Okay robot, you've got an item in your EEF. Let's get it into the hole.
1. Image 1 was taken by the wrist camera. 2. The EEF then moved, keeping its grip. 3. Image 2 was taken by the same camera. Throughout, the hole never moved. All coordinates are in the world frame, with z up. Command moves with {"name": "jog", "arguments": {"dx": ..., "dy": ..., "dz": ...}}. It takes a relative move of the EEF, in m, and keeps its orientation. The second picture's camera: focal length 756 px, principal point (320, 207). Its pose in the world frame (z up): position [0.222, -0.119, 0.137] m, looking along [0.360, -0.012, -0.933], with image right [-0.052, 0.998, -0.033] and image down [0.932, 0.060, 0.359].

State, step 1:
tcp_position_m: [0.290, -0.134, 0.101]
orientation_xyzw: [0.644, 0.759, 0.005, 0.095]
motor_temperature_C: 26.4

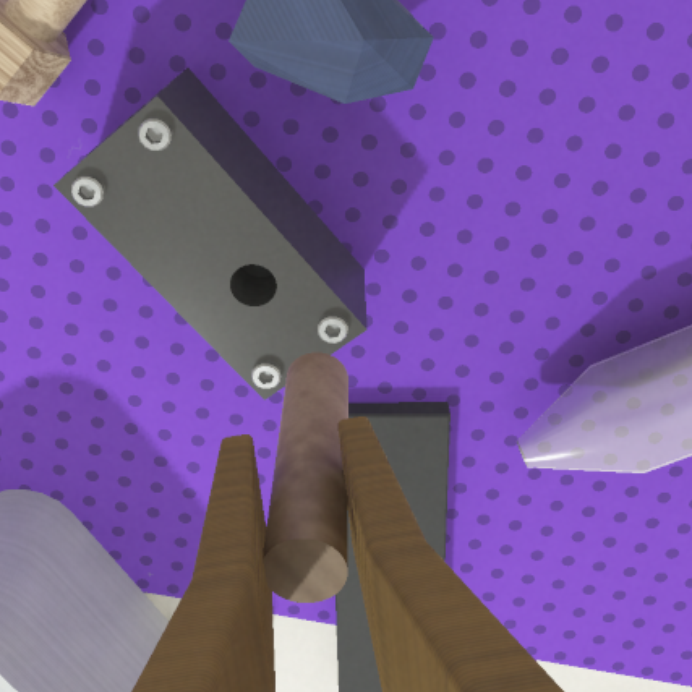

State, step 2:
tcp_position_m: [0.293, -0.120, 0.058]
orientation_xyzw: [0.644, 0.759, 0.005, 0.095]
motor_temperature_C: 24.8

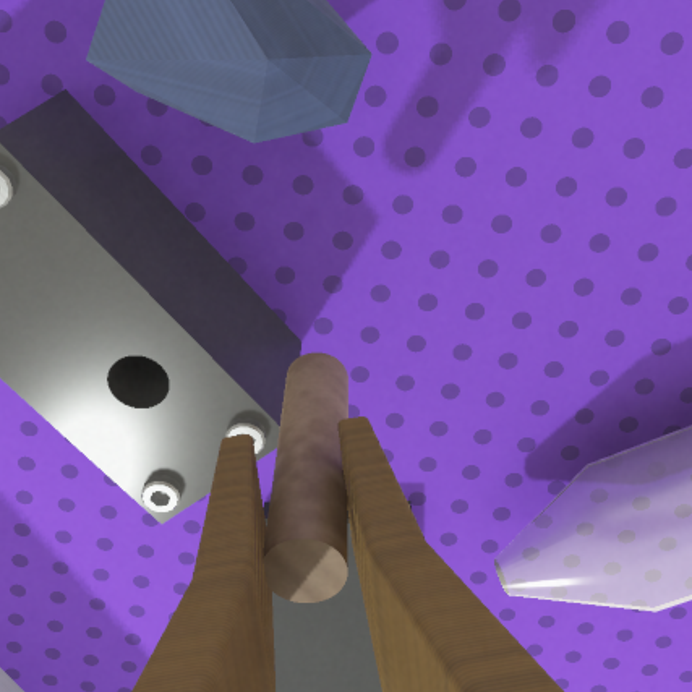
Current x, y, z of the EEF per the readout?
[0.293, -0.120, 0.058]
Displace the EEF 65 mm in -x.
{"name": "jog", "arguments": {"dx": -0.065, "dy": 0.000, "dz": 0.000}}
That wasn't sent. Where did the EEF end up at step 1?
[0.290, -0.134, 0.101]
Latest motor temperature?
24.8 C
